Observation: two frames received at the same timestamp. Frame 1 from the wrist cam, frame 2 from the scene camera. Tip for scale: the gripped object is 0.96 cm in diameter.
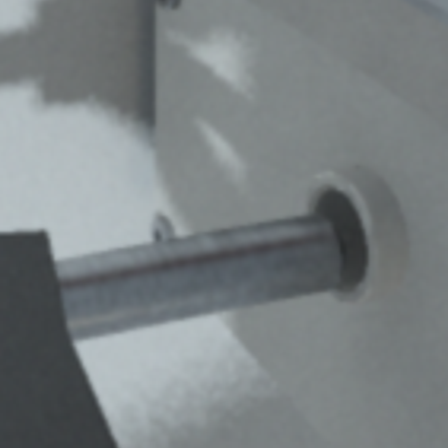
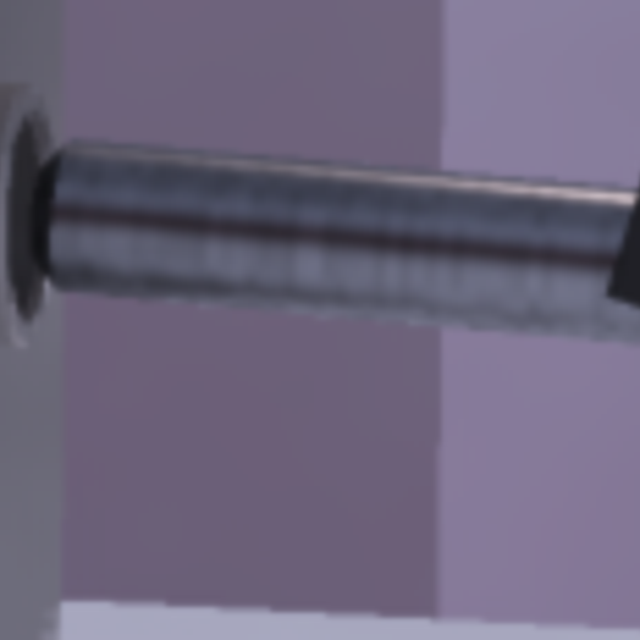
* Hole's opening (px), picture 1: [336, 239]
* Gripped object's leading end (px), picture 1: [333, 250]
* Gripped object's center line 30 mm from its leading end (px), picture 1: [105, 293]
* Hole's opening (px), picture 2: [30, 215]
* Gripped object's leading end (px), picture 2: [40, 213]
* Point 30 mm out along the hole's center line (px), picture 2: [513, 227]
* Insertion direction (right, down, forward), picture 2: [-0.97, -0.02, 0.24]
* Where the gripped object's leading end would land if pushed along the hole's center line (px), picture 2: [34, 212]
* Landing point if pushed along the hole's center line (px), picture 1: [335, 249]
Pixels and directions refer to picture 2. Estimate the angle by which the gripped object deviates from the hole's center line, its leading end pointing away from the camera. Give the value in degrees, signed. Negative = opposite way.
0
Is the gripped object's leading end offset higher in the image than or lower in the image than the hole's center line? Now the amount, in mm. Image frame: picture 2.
0 mm
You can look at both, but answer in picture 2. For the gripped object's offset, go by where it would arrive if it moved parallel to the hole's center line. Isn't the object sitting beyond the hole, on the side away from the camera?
Yes
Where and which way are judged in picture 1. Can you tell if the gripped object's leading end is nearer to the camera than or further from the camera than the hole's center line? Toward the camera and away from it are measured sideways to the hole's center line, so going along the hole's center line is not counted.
Further
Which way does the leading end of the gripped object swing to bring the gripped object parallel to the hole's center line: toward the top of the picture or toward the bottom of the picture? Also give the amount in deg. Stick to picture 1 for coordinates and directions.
Up, 2°
